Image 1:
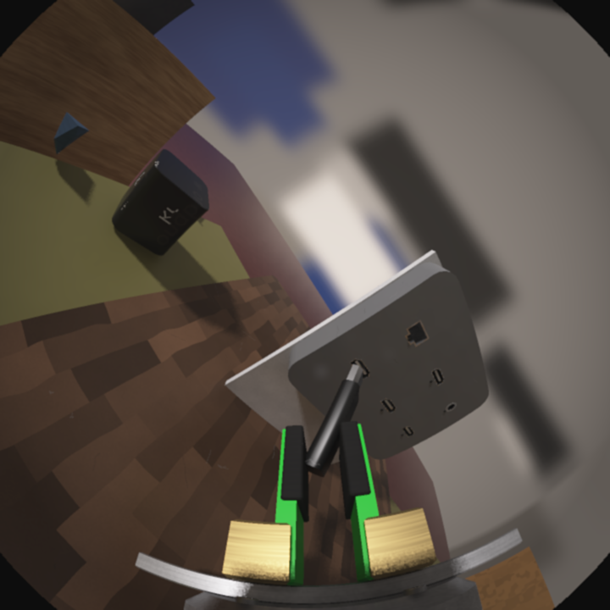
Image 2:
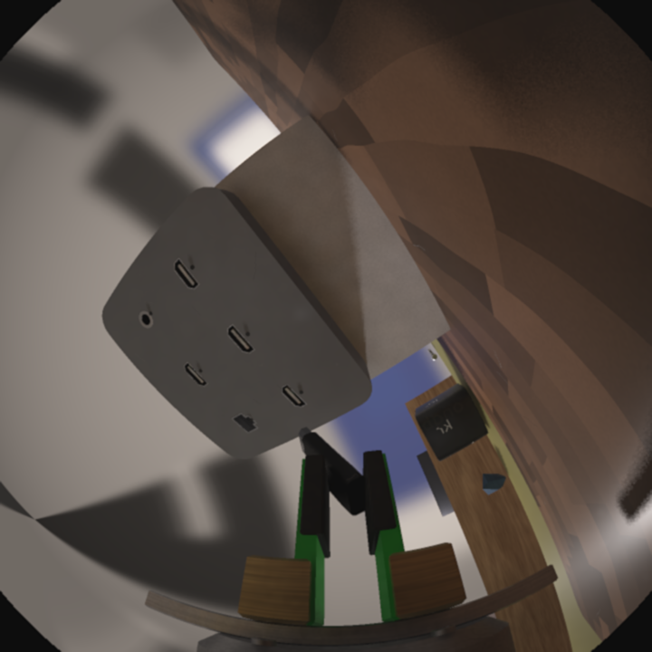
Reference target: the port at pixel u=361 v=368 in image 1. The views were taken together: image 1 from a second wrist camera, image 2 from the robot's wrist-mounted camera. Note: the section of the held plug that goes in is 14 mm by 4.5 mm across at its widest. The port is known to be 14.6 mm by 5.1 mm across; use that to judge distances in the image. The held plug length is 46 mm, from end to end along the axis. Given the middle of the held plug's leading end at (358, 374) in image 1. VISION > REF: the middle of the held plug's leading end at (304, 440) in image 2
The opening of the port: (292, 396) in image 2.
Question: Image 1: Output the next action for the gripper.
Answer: Tilt the held plug's back end 31° right and 9° closer to the camera, pivoting on its tip. Roll it 31° counterclockwise, as seen from its back end. Shift the held plug 0.22 cm right and 1.31 cm farther from the camera. Then push it straight in.
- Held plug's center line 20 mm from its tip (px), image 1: (341, 413)
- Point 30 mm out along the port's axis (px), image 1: (373, 409)
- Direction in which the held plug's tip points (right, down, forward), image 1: [0.44, -0.61, 0.65]
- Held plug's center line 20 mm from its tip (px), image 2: (323, 461)
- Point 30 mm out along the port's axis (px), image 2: (285, 442)
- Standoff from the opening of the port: 1.87 cm
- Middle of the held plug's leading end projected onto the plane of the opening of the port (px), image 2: (306, 414)
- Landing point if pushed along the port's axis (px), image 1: (351, 351)
